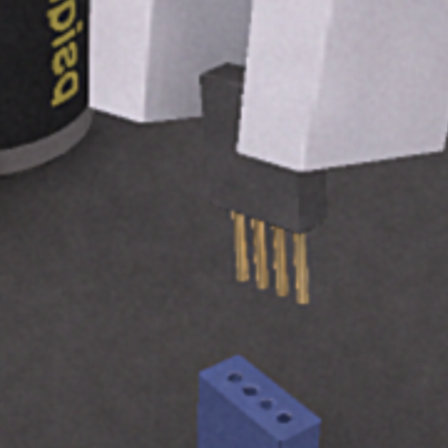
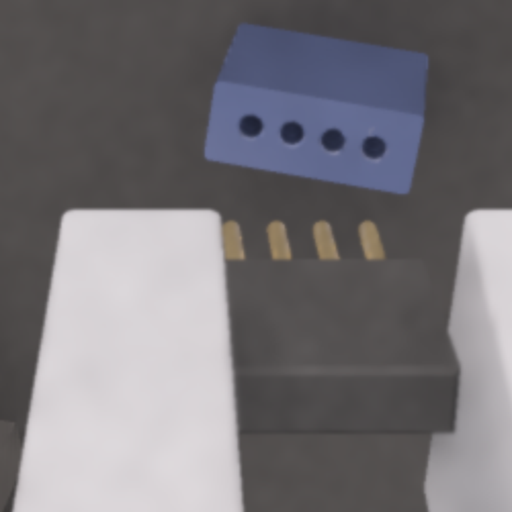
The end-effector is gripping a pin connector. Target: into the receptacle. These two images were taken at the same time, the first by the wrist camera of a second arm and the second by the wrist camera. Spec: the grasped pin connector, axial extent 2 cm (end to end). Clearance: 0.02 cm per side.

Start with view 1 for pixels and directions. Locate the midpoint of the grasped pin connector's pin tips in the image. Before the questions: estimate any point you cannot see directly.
(272, 289)
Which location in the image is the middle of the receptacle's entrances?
(258, 396)
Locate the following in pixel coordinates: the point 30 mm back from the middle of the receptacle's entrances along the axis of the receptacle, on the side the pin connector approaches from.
(275, 120)
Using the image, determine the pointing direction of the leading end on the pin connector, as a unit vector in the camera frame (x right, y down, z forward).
[0.09, 0.82, 0.56]
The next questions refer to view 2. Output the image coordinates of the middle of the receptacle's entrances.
(312, 137)
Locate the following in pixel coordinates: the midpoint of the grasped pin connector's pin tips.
(299, 229)
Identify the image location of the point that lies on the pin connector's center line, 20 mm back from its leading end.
(338, 401)
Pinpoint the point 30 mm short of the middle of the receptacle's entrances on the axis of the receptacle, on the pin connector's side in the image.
(263, 346)
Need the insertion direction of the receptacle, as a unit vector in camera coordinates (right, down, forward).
[0.17, -0.40, 0.90]
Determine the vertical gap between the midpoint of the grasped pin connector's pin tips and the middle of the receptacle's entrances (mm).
11.9 mm
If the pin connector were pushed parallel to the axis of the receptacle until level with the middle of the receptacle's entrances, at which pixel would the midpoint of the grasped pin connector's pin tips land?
(315, 157)
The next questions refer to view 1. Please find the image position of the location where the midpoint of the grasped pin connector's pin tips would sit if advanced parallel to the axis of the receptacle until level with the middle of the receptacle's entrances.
(266, 390)
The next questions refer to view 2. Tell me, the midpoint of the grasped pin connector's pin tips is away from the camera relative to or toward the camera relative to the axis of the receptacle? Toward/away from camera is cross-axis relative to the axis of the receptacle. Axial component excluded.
Away
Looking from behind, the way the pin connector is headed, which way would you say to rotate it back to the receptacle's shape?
Clockwise.
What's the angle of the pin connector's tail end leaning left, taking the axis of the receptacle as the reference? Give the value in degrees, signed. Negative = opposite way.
-10.1
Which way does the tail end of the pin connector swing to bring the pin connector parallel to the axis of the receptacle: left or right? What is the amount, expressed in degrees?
Left, 10.1°
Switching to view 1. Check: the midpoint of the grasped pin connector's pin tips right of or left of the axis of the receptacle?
Right
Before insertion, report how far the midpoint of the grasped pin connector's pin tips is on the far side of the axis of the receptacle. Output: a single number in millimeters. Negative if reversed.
1.1
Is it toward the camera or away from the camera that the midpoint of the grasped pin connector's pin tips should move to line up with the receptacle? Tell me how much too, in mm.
Toward, 1.1 mm
